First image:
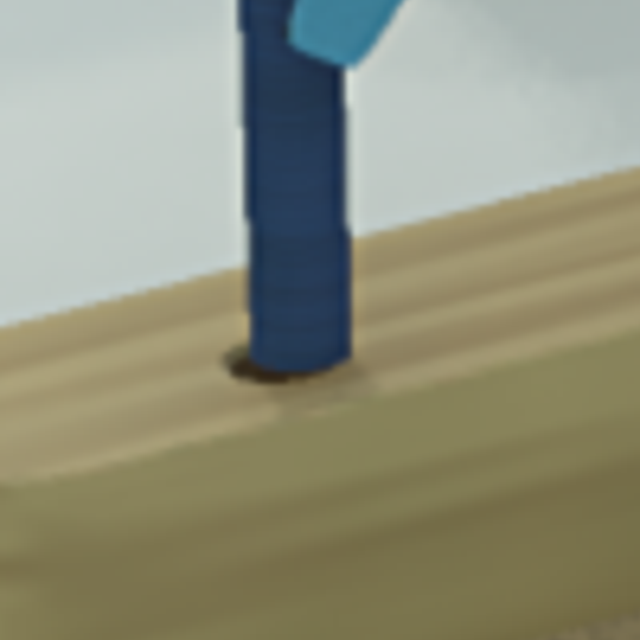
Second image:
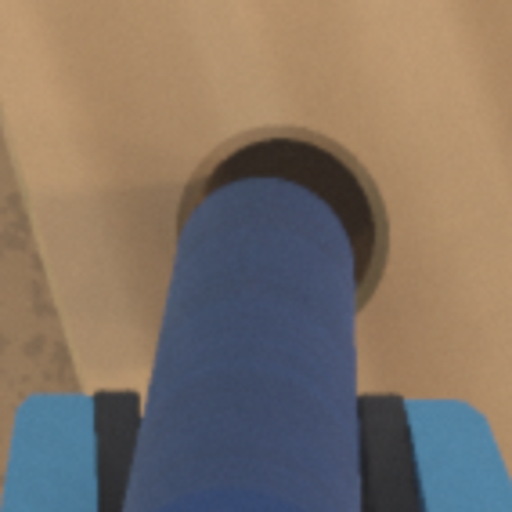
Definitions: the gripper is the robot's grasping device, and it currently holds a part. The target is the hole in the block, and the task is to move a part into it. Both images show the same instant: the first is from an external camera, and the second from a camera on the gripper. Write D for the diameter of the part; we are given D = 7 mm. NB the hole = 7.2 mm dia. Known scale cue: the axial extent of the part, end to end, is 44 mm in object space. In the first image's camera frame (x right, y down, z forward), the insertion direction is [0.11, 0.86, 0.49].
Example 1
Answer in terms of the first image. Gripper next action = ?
Swing the part's tail end 2° left and 3° towards the camera, pivoting on its leading end. Move the part 1.3 mm left and 0.5 mm away from the camera. Then guide it straight in.

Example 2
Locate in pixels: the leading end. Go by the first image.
(301, 353)

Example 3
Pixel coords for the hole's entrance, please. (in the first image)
(281, 358)

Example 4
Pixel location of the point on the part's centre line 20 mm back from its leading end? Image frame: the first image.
(292, 65)

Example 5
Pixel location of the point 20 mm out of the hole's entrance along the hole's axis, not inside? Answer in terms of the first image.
(261, 77)

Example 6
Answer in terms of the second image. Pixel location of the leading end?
(264, 267)

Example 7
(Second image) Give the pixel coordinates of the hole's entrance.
(282, 233)

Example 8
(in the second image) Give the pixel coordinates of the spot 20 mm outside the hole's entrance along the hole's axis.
(245, 328)

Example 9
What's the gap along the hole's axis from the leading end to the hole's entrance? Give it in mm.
0.5 mm

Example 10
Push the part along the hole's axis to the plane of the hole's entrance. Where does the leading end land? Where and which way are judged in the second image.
(265, 265)

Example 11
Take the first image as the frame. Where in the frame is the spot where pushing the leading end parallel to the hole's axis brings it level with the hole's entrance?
(301, 360)
